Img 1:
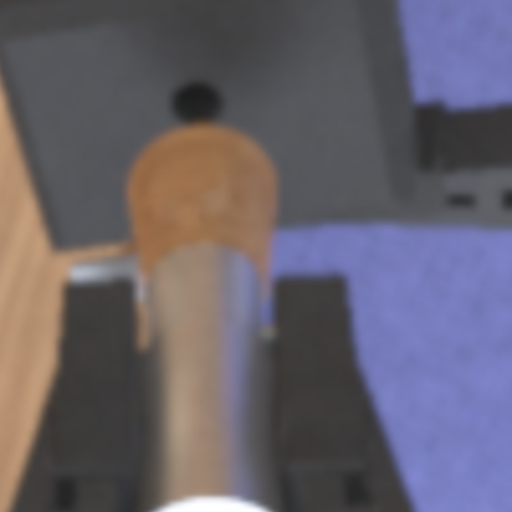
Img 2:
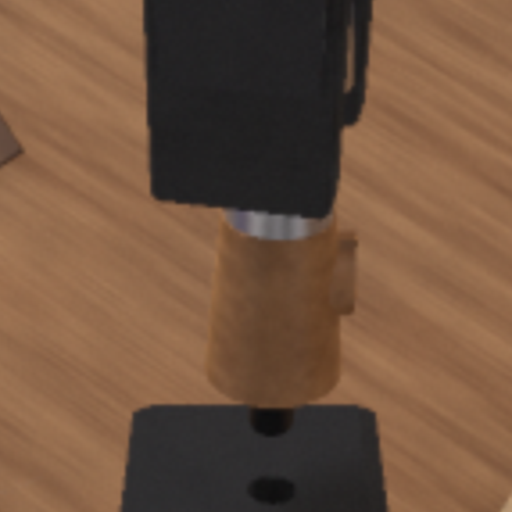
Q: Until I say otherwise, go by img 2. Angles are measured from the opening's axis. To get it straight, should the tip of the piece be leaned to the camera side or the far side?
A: Lean it 5° to the camera side.

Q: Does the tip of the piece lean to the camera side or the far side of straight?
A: It leans to the far side, by 5°.

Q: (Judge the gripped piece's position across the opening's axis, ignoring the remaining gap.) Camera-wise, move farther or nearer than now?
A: Farther

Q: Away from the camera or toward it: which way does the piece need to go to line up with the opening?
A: away
